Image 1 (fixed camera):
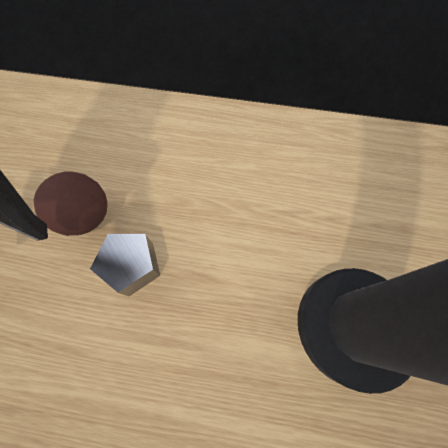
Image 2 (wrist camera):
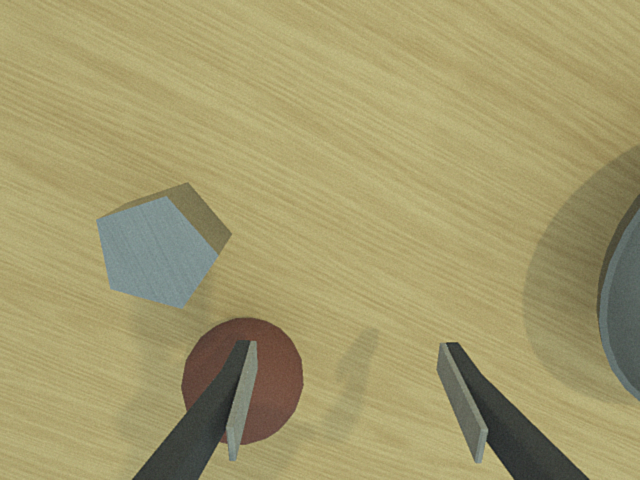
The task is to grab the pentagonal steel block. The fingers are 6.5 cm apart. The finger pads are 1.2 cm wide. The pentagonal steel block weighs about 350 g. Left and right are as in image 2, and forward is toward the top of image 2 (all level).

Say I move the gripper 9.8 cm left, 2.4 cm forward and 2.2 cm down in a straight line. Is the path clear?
Yes
